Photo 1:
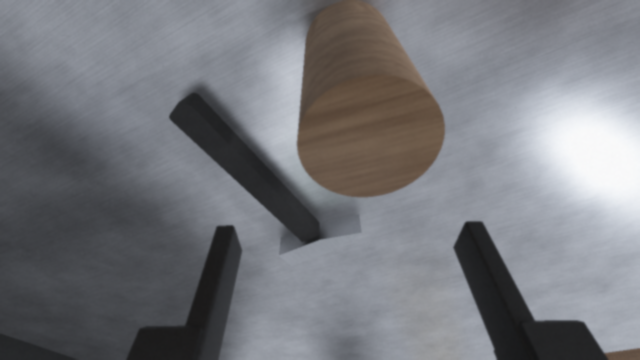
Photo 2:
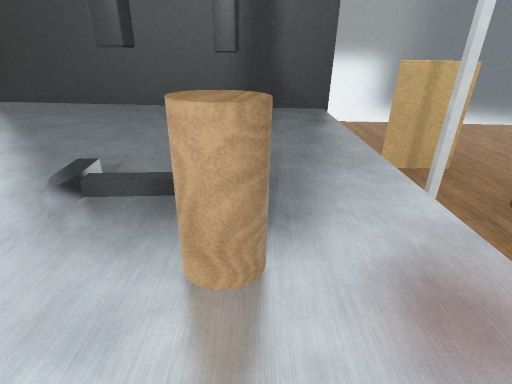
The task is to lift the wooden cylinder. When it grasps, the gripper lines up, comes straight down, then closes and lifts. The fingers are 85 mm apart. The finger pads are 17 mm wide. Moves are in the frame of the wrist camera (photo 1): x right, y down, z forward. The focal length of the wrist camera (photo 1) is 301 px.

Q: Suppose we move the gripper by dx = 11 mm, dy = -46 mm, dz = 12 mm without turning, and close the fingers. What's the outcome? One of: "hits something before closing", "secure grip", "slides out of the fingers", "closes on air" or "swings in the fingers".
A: secure grip

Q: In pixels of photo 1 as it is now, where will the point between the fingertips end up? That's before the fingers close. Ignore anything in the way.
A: (370, 124)
